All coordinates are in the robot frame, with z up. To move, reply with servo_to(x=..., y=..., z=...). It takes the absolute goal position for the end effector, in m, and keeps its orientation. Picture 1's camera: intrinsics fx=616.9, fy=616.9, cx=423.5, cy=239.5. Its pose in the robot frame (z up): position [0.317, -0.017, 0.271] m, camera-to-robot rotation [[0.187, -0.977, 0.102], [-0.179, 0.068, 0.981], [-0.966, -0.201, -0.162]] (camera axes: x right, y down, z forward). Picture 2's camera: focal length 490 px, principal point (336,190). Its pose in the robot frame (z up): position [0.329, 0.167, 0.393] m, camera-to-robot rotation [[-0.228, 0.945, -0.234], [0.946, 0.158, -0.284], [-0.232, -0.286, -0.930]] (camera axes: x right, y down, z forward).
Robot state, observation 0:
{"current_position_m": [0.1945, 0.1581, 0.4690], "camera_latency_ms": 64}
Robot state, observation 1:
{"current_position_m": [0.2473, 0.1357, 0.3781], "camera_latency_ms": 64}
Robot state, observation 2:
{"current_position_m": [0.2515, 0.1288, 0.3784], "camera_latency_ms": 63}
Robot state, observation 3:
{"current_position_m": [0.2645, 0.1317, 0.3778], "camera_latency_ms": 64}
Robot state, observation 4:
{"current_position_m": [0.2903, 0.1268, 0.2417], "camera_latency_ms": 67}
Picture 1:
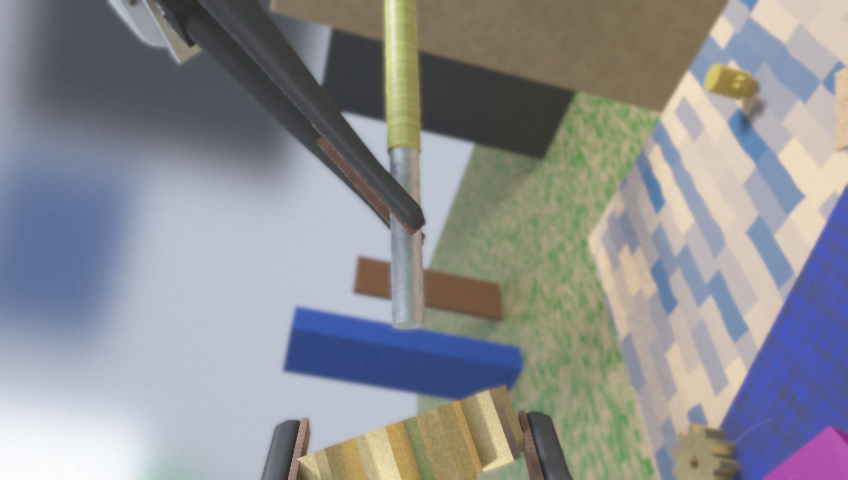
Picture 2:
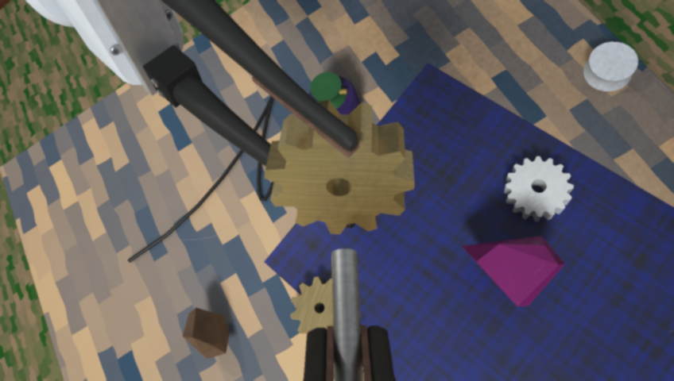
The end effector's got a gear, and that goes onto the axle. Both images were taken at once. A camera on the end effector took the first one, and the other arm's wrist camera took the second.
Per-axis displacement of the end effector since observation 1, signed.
[0.0430, -0.0089, -0.1364]
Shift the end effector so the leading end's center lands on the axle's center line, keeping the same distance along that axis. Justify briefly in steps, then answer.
Now at [0.2903, 0.1268, 0.2417]
Move by [0.0001, 0.0006, -0.0019]
x: 0.2903 + 0.0001 = 0.2904
y: 0.1268 + 0.0006 = 0.1274
z: 0.2417 - 0.0019 = 0.2398
Final answer: servo_to(x=0.2904, y=0.1274, z=0.2398)
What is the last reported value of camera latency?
67 ms
